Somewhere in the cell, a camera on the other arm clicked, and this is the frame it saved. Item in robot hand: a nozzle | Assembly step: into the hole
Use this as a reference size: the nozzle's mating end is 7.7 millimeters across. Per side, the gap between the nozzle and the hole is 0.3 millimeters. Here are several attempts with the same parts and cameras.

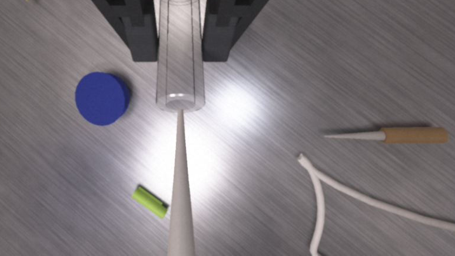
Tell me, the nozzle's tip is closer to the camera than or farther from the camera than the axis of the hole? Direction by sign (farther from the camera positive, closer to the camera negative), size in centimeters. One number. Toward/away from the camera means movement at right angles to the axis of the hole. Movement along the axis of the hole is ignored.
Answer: 0.0
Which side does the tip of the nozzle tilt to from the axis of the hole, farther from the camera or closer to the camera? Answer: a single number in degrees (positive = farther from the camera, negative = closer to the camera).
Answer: 0
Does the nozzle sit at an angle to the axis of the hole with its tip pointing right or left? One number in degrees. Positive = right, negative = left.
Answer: 0
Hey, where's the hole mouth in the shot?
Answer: x=180, y=105
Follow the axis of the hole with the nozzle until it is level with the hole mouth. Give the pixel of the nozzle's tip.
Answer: x=180, y=105
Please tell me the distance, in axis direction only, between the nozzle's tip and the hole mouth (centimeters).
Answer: 0.1

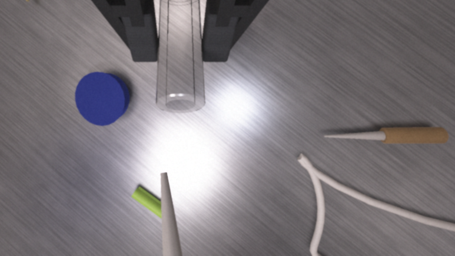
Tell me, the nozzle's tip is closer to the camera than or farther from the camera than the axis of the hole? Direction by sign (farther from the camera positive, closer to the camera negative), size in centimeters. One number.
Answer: -1.0
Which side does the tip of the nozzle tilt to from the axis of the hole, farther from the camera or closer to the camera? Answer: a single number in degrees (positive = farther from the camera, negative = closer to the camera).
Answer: 2
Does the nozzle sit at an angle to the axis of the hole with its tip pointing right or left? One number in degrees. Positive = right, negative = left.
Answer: -8
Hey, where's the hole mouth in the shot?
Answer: x=180, y=105
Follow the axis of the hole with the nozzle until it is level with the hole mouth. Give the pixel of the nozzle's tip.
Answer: x=165, y=89
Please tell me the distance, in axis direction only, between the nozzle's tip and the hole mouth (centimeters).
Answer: 1.9

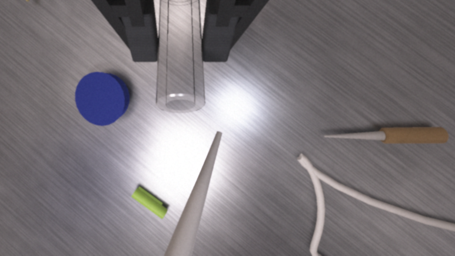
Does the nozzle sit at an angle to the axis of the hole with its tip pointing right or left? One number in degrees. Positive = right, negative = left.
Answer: 22
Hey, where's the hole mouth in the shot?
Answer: x=180, y=105
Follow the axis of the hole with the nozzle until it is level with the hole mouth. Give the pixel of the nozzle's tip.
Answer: x=217, y=104
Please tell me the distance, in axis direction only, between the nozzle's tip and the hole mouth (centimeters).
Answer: 0.8

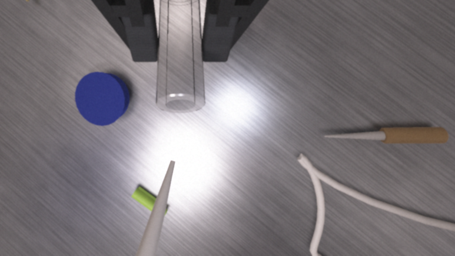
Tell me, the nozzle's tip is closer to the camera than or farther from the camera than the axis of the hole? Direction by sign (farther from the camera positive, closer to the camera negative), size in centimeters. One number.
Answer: 0.3
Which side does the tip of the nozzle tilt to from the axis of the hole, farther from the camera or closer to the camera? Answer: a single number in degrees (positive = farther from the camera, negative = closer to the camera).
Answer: 0
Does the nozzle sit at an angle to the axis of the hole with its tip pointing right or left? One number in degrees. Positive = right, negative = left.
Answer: 16
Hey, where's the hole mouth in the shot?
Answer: x=180, y=105
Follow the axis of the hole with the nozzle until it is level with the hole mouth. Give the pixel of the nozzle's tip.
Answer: x=173, y=109
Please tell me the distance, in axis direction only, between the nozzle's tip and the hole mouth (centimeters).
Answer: 1.5

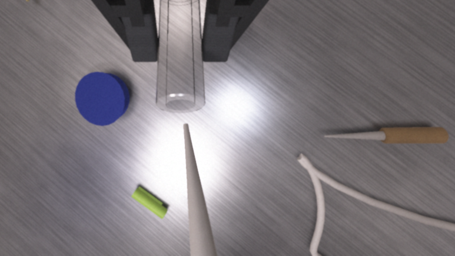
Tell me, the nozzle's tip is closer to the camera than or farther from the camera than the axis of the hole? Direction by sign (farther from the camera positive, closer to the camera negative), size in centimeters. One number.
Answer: 0.3
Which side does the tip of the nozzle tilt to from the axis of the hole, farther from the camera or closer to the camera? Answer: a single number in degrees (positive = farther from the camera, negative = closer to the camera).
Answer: 6
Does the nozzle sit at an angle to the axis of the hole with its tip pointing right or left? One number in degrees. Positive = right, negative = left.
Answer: -7
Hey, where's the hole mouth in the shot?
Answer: x=180, y=105
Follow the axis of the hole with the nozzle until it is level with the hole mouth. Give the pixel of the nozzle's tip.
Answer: x=185, y=109
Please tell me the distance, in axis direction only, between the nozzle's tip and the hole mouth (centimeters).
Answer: 0.5

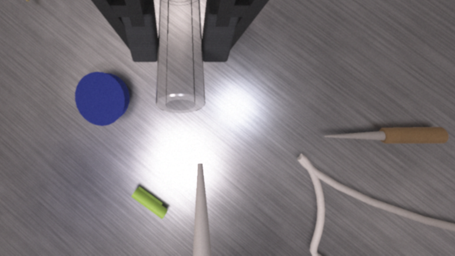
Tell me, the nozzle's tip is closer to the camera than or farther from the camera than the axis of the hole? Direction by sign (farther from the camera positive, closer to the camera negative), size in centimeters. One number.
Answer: 0.5
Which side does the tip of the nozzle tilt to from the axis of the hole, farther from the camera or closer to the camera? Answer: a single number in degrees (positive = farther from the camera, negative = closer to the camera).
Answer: -1
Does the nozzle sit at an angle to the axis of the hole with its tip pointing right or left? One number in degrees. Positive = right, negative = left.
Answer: 1
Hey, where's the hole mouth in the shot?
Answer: x=180, y=105
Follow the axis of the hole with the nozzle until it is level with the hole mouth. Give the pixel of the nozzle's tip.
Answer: x=198, y=111
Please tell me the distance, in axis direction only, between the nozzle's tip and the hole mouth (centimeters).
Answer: 1.5

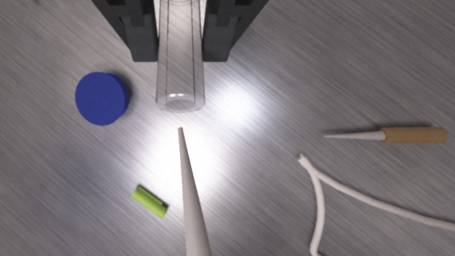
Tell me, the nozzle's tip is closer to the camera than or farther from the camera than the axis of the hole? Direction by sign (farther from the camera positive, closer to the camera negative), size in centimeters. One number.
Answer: 0.2
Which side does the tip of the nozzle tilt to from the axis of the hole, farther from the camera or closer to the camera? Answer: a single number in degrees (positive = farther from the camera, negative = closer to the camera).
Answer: 3
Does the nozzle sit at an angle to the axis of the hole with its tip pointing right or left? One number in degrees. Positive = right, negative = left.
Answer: -8
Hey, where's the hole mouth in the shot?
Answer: x=180, y=105
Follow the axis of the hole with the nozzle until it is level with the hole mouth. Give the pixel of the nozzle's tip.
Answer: x=179, y=107
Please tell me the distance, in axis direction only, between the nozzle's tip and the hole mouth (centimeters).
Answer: 0.6
